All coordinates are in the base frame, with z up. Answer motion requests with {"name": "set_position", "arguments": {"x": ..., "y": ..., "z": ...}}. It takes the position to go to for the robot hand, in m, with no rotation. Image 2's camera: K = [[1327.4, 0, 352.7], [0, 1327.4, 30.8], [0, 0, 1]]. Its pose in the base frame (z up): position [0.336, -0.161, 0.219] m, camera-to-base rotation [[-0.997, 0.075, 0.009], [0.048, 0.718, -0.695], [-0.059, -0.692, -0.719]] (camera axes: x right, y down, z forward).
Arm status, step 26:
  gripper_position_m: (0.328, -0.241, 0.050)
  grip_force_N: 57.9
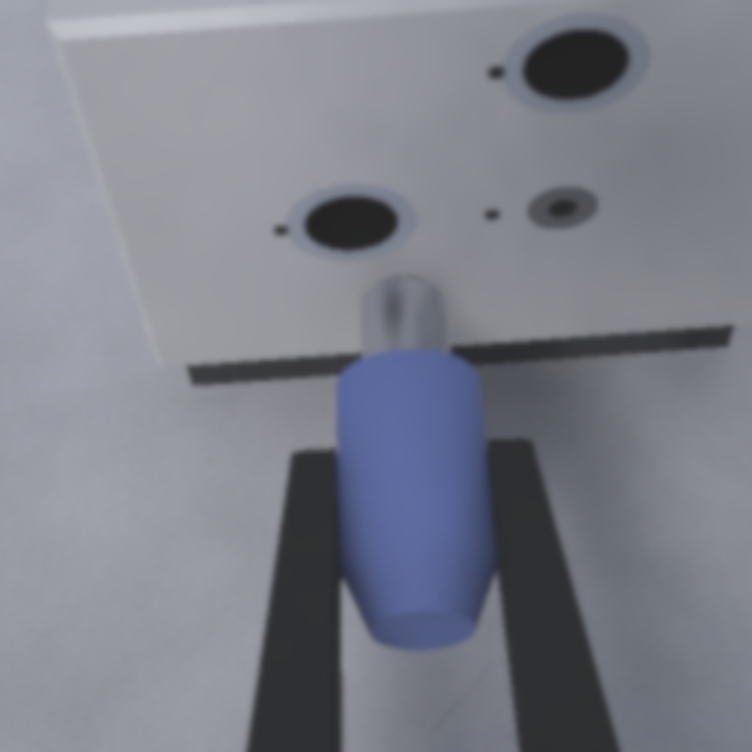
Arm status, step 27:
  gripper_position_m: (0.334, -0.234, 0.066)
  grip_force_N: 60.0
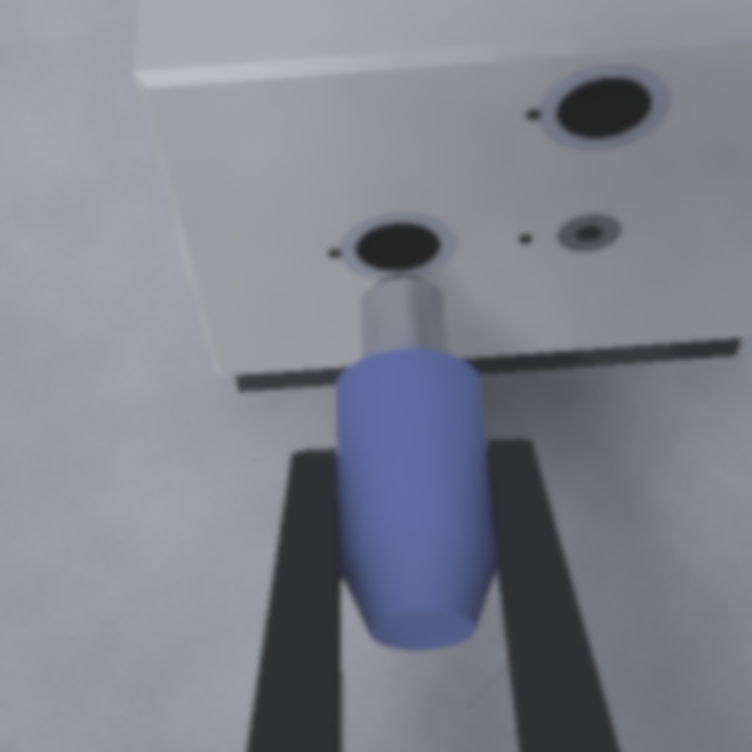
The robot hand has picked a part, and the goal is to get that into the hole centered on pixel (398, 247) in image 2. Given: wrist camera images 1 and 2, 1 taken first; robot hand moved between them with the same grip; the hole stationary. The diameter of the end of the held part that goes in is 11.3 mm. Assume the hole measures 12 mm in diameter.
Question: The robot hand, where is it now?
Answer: (0.334, -0.234, 0.066)

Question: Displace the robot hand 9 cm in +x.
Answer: {"name": "set_position", "arguments": {"x": 0.424, "y": -0.234, "z": 0.066}}

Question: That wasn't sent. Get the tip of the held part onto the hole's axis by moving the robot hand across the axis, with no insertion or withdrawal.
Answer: {"name": "set_position", "arguments": {"x": 0.334, "y": -0.234, "z": 0.065}}
